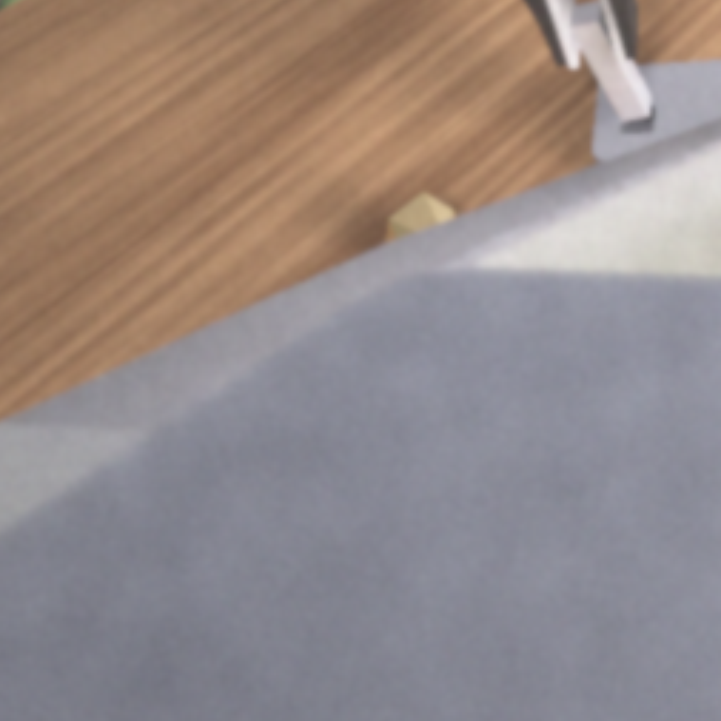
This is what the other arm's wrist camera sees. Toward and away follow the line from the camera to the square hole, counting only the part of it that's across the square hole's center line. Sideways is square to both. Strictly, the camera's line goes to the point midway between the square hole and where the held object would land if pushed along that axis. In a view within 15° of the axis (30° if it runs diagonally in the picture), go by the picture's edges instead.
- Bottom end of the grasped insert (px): [636, 108]
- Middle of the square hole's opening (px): [637, 119]
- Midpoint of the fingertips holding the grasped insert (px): [599, 43]
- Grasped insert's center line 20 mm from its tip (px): [609, 60]
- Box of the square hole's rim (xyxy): [619, 105, 654, 134]
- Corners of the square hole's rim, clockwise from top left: [621, 107], [654, 105], [653, 131], [619, 134]
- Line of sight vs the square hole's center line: 38°
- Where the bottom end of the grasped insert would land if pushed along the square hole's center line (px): [639, 119]
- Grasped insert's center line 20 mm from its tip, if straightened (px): [623, 63]
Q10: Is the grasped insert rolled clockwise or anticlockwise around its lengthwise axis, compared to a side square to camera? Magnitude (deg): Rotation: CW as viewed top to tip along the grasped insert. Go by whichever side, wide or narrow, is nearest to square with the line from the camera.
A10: Hard to tell from this view: somewhere between 34° clockwise and 4° clockwise. A closer look or another angle would help.
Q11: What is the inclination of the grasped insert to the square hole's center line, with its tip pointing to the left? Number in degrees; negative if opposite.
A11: -9
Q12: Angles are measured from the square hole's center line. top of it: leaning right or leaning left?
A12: left
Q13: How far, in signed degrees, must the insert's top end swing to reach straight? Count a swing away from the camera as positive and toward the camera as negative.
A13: -8°
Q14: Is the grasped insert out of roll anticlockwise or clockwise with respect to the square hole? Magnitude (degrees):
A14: Hard to tell from this view: probably between 3° clockwise and 27° anticlockwise. I'd look again from closer, or from another side.
